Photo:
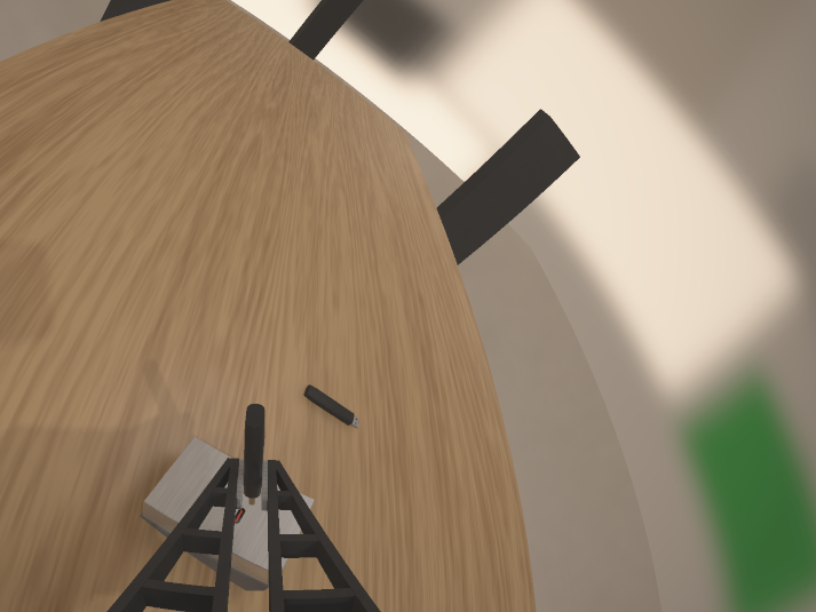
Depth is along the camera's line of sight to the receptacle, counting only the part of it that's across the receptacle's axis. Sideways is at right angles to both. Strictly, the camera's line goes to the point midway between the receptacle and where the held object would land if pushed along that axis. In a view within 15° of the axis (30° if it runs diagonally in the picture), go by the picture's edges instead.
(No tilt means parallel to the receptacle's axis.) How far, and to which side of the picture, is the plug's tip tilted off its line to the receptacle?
13° to the right
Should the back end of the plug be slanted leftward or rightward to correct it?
It should be slanted rightward.
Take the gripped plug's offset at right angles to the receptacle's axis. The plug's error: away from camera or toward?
Toward the camera.
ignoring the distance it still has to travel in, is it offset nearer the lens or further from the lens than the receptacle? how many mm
nearer the lens, 4 mm
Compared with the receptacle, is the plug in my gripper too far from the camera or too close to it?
It's too close to the camera.
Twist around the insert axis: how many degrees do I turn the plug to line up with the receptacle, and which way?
23°, clockwise
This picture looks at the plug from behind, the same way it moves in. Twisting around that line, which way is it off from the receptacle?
Counterclockwise.
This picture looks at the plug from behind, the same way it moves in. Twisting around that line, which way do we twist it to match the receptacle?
Clockwise.
